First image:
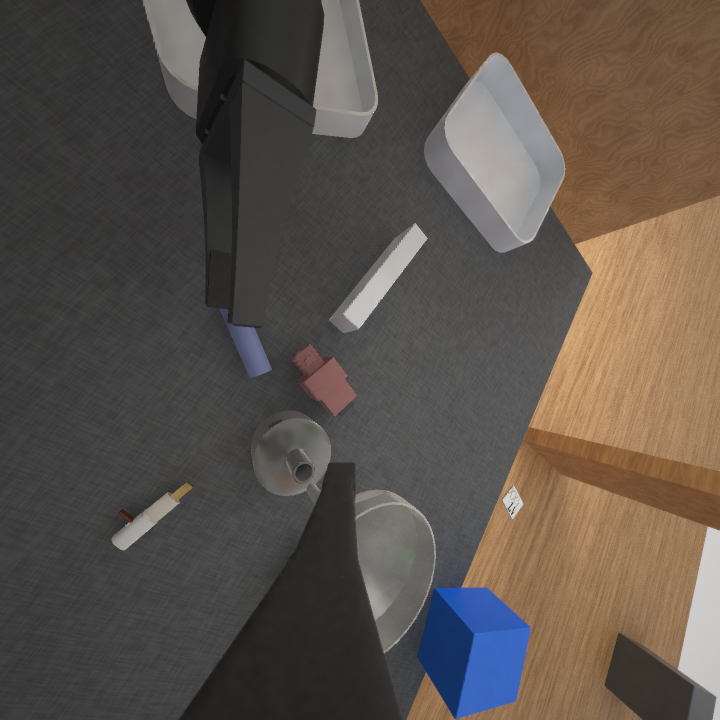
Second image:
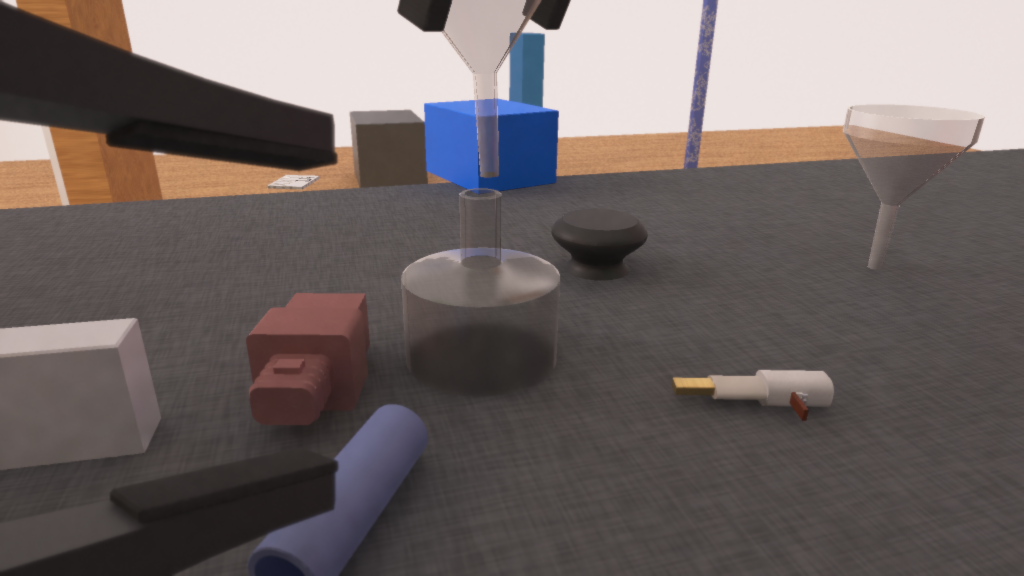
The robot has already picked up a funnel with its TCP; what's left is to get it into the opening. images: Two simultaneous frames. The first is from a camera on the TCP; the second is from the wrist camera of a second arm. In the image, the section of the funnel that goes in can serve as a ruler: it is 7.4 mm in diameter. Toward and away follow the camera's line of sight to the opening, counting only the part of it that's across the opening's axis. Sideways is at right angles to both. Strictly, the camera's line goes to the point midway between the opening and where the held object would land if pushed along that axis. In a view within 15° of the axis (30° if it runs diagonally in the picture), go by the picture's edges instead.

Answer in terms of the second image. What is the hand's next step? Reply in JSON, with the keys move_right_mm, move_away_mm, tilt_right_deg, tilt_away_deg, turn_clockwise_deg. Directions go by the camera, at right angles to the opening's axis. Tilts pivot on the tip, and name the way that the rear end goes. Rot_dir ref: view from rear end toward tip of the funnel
{"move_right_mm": -3.0, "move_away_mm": -8.6, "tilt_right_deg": 3, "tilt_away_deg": -2, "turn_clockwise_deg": 0}
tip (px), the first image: (311, 488)
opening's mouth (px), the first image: (304, 472)
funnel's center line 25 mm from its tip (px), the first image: (327, 510)
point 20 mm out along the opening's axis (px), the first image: (313, 487)
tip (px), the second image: (489, 175)
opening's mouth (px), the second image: (480, 193)
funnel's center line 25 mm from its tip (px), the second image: (485, 93)
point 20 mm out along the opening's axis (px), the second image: (479, 126)
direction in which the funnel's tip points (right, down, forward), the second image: [0.04, 0.93, 0.35]
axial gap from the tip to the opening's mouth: 3 mm
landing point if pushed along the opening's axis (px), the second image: (489, 186)
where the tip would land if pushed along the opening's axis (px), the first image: (309, 486)
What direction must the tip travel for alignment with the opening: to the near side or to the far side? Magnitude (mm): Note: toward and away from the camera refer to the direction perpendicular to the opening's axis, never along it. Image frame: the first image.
9 mm to the near side
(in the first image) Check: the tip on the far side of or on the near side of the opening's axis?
far side
